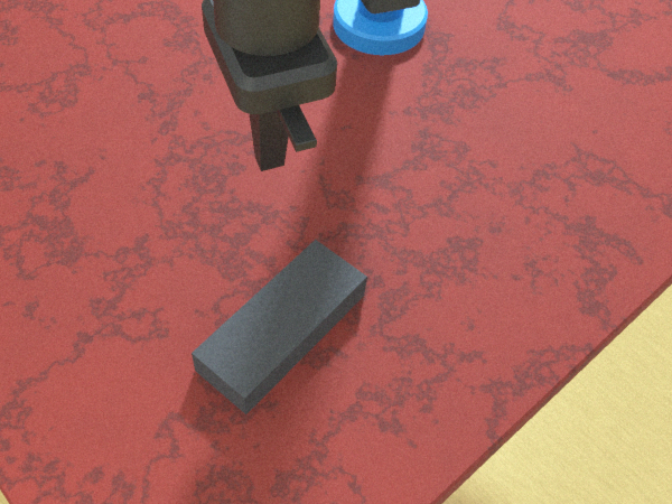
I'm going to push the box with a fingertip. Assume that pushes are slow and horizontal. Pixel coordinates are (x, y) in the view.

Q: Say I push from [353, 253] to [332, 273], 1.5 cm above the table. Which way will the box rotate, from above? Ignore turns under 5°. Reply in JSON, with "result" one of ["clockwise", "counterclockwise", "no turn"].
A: {"result": "no turn"}
